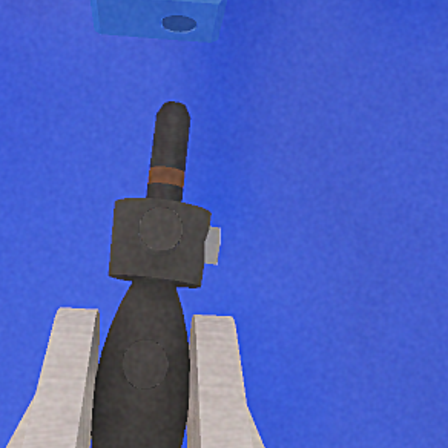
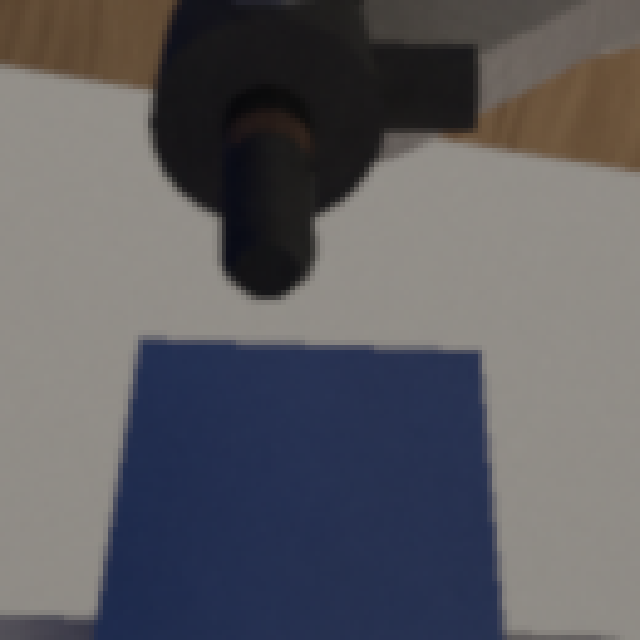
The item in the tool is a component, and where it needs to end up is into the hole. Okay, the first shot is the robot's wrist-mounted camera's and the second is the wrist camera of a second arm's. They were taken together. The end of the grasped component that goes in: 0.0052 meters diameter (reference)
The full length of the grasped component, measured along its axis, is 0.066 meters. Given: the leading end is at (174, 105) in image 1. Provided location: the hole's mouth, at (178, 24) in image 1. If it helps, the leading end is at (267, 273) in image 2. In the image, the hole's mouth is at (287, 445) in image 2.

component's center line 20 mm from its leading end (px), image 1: (159, 238)
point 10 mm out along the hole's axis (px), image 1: (174, 82)
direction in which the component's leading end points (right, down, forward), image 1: [0.12, -0.93, 0.35]
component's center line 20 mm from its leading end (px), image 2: (267, 89)
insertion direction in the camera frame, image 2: [-0.02, 0.41, -0.91]
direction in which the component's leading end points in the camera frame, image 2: [0.02, 0.37, -0.93]
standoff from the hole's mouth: 13.1 mm
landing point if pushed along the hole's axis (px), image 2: (256, 439)
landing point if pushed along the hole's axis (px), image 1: (180, 28)
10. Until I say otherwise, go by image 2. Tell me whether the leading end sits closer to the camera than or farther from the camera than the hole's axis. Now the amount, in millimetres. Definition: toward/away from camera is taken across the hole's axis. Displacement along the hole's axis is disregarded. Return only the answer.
0.2 mm closer
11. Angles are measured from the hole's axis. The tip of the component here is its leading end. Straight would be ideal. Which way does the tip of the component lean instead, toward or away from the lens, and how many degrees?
Toward the lens, 2°
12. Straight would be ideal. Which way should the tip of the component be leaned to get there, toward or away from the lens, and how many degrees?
Away from the lens, 2°
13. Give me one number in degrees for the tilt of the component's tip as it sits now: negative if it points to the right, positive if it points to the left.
-2°
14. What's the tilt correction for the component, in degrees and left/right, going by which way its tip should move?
2° left
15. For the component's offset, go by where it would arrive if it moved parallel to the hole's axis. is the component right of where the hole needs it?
no
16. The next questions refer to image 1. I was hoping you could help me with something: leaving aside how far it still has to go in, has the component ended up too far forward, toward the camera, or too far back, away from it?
back
